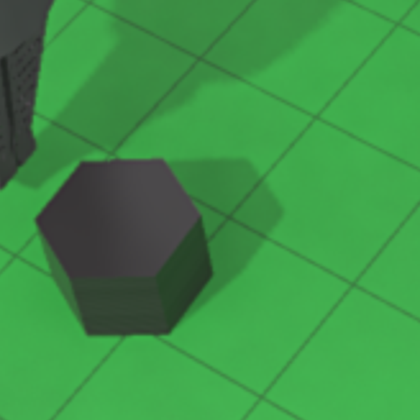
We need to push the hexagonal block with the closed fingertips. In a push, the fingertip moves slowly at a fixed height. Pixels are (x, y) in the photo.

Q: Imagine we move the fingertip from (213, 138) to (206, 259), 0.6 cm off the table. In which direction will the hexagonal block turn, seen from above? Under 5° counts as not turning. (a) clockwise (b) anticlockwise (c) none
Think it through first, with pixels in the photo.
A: In the photo, it goes mostly down.
The center of mass is at (125, 247). Projected to the push's height, it's at (130, 266).
The push's line passes right of the center of mass.
Pushing down, right of the center of mass, turns it clockwise.
Answer: a
